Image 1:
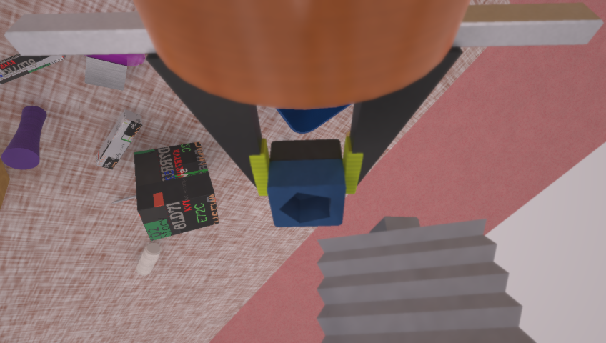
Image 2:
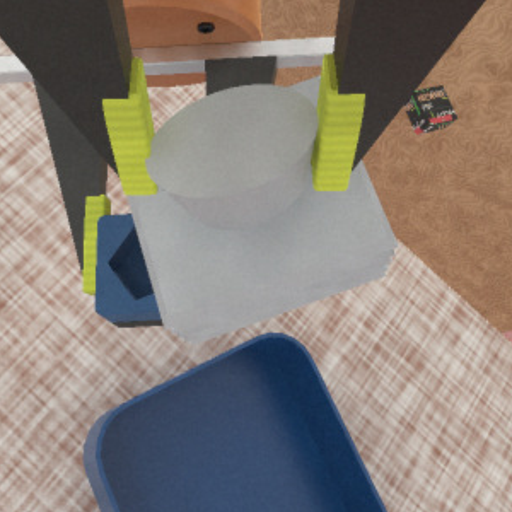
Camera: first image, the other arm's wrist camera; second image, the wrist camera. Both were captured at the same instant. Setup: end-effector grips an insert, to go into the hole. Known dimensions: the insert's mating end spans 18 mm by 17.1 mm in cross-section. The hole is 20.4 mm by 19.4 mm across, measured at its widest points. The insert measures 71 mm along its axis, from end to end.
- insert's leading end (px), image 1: (395, 227)
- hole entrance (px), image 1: (307, 208)
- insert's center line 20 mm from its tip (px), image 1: (406, 284)
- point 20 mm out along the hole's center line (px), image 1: (308, 258)
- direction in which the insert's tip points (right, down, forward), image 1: [0.03, -0.76, 0.65]
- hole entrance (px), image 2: (147, 260)
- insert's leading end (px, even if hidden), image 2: (264, 242)
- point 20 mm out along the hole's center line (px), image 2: (132, 241)
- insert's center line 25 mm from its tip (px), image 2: (256, 216)
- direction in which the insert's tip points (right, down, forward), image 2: [0.11, 0.37, 0.92]
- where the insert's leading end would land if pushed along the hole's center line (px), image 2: (265, 251)
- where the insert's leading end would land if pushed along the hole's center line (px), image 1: (390, 205)
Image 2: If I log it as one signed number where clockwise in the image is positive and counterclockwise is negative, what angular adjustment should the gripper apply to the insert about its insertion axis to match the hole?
15.7°
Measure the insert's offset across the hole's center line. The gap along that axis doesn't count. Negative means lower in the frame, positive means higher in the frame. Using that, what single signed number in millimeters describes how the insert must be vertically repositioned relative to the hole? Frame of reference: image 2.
-2 mm
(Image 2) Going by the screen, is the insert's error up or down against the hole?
The error is up on the screen.
